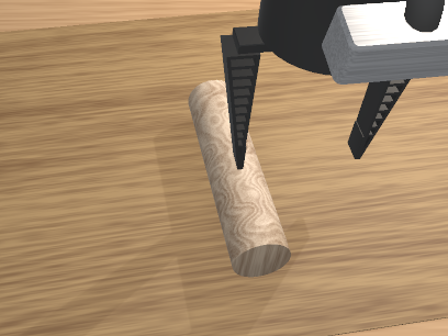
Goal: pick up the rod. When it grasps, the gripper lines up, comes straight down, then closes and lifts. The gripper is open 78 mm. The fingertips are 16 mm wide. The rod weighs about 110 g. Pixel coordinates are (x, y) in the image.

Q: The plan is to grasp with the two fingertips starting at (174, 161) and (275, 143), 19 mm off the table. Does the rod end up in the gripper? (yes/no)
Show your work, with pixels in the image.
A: Way in: clear.
The fingers overlap it by 19 mm from their tips.
Width at the pads: 38 mm
Once gripped, the pads press on it about 5° from head-on.
Weight: about 110 g
Center of mass: (233, 170), 18 mm horizontally from the middle of where it's gripped
The pads can hold that.
Answer: yes
